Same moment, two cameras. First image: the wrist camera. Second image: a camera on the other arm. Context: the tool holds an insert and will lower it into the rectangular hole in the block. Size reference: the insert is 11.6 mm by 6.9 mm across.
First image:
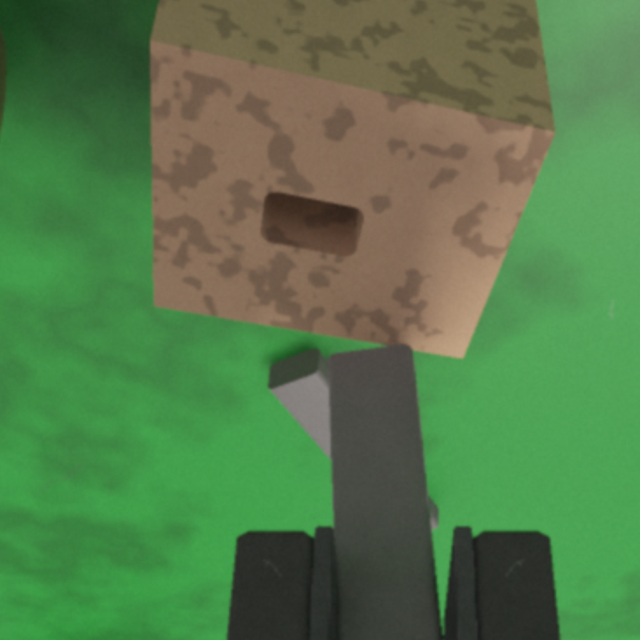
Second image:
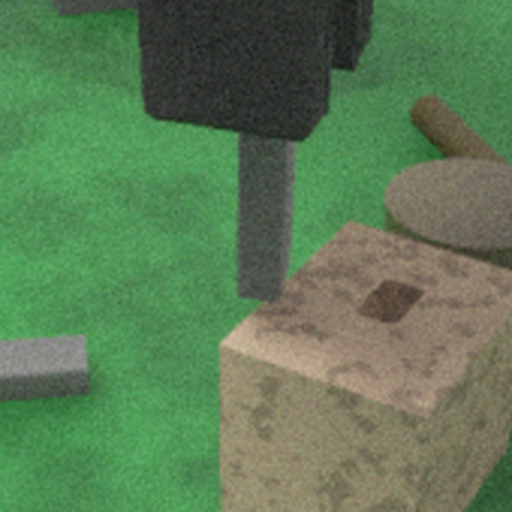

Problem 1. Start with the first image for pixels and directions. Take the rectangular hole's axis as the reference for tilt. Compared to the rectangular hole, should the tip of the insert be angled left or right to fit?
Right.
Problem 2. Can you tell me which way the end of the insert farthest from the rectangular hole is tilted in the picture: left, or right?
Right
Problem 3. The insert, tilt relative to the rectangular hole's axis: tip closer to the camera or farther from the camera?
Farther
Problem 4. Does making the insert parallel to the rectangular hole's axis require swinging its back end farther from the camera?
Yes
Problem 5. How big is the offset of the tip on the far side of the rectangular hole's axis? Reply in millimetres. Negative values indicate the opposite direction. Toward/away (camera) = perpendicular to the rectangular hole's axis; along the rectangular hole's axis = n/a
18.4
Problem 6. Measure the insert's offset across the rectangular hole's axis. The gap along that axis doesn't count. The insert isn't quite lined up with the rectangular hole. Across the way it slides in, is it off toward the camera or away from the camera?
away
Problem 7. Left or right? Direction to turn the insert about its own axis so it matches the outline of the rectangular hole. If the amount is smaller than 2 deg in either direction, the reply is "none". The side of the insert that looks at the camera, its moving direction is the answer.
Right
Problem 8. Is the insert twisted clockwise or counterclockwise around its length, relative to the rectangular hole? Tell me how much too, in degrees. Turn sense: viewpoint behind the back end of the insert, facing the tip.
Counterclockwise, 20 deg
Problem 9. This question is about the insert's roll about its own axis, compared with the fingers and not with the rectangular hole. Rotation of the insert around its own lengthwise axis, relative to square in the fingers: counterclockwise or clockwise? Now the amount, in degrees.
Counterclockwise, 7 deg
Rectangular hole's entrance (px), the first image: [311, 225]
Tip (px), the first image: [372, 367]
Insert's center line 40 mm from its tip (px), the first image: [389, 623]
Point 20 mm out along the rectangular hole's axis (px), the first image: [304, 348]
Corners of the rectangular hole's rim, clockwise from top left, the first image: [265, 189], [366, 209], [354, 258], [259, 240]
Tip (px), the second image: [263, 277]
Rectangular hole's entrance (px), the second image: [390, 301]
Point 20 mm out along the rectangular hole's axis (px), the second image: [401, 187]
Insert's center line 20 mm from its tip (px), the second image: [267, 164]
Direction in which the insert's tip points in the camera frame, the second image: [-0.05, 0.69, 0.72]
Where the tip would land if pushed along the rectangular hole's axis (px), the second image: [263, 302]
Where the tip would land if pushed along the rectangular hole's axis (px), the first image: [372, 342]
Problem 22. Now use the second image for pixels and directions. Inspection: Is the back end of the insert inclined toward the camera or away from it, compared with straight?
The back end is inclined 4° toward the camera.
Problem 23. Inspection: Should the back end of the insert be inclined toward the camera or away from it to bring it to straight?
The back end should be inclined 4° away from the camera.
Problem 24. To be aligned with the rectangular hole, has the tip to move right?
Yes
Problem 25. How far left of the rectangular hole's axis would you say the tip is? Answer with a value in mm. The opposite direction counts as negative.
20.1
